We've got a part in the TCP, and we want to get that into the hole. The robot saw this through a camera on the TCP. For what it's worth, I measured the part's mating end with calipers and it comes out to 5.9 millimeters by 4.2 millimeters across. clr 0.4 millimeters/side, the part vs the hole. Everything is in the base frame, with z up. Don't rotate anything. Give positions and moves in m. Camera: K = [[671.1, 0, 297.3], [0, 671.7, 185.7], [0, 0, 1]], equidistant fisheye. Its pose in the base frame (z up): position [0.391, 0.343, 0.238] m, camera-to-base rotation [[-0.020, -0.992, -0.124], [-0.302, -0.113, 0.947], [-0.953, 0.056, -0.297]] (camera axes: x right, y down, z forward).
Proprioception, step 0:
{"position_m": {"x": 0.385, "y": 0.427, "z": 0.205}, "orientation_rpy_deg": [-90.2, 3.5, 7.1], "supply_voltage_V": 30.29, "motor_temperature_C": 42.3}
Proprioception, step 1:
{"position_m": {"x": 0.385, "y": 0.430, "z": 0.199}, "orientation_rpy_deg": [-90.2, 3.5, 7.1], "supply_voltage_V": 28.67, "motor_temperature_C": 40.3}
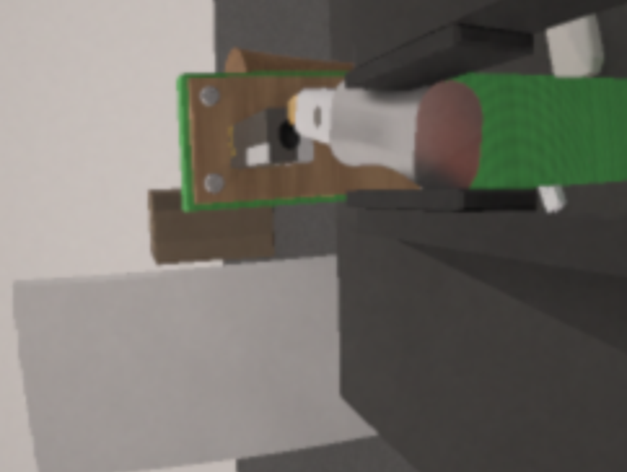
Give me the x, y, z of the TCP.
{"x": 0.385, "y": 0.430, "z": 0.199}
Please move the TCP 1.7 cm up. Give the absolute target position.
{"x": 0.385, "y": 0.430, "z": 0.216}
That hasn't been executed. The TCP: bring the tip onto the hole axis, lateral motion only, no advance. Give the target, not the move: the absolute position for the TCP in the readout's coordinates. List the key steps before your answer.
Now at {"x": 0.385, "y": 0.430, "z": 0.199}
Move by {"x": -0.003, "y": 0.000, "z": -0.004}
x: 0.385 - 0.003 = 0.382
y: 0.430 + 0.000 = 0.430
z: 0.199 - 0.004 = 0.195
So: {"x": 0.382, "y": 0.430, "z": 0.195}
